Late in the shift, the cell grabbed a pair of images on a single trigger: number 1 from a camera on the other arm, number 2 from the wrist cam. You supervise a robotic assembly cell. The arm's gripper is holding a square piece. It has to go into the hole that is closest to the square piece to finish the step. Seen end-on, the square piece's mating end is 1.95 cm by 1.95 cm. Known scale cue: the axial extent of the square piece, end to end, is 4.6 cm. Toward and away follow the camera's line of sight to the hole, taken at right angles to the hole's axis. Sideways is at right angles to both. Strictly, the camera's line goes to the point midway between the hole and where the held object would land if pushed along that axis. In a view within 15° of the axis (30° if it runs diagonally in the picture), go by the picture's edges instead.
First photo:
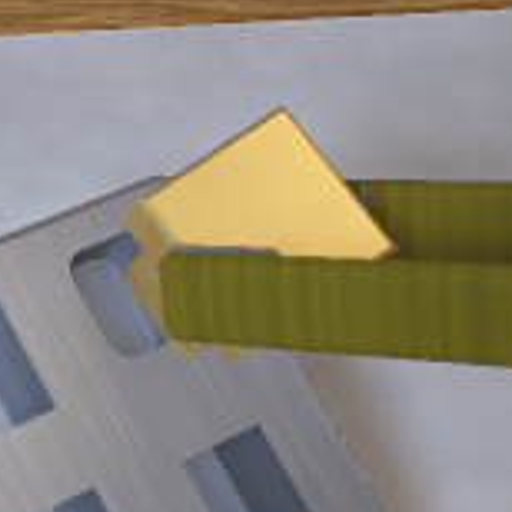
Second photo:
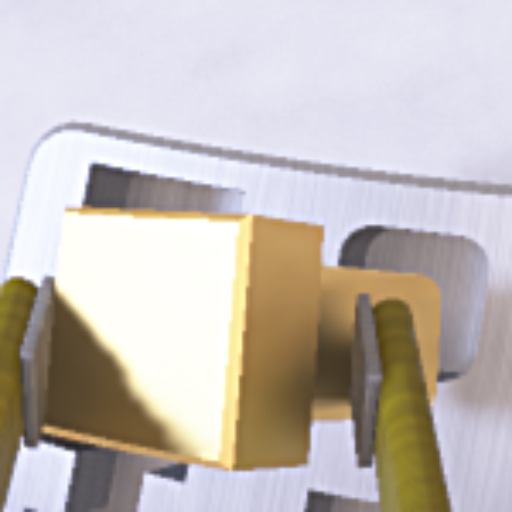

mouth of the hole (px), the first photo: (135, 291)
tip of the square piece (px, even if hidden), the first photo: (193, 288)
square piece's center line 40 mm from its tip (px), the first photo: (257, 232)
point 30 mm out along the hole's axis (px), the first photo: (223, 230)
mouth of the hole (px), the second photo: (406, 303)
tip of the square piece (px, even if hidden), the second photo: (377, 343)
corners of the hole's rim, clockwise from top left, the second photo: (344, 220), (494, 239), (471, 386), (320, 362)
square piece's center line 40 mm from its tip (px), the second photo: (172, 334)
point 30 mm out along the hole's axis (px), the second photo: (354, 308)
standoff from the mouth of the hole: 15.2 mm
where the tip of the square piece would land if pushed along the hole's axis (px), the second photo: (402, 338)
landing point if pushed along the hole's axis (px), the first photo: (150, 316)

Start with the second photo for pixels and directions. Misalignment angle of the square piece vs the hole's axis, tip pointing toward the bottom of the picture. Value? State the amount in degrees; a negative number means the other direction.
3

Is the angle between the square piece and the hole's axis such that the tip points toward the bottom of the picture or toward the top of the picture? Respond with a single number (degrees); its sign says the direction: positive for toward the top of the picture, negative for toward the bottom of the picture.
-3

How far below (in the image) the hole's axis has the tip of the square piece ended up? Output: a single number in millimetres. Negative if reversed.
5.3

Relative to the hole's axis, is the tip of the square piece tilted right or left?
right

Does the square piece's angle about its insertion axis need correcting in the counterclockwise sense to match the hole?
No.

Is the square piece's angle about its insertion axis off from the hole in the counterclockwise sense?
Yes.

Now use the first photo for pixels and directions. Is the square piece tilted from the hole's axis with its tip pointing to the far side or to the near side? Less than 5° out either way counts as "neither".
far side

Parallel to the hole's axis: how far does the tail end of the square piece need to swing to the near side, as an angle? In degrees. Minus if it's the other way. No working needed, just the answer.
-20
